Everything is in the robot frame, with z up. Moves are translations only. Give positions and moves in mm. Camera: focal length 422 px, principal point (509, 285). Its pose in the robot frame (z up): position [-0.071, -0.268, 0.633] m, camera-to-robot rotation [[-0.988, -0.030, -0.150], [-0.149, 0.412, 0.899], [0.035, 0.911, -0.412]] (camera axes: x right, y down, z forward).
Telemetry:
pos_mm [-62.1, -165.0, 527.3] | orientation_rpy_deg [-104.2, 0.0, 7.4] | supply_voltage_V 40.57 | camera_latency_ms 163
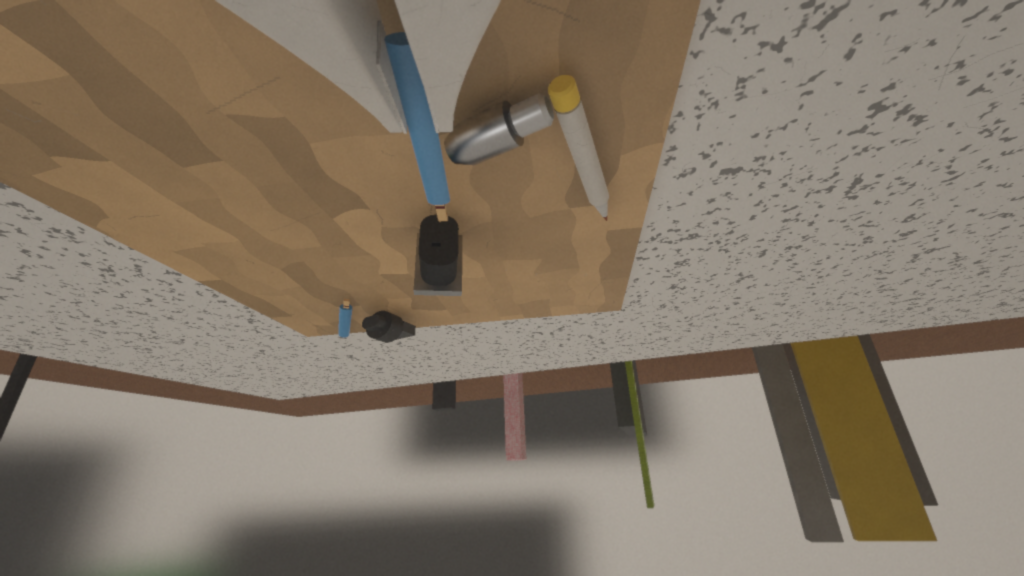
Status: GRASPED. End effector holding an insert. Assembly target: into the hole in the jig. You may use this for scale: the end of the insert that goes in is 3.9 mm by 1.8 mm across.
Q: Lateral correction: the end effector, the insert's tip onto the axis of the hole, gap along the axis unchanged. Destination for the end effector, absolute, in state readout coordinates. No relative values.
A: [-58.8, -165.0, 527.6]
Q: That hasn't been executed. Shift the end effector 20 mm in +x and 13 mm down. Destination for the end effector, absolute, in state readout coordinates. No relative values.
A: [-42.1, -165.0, 514.3]
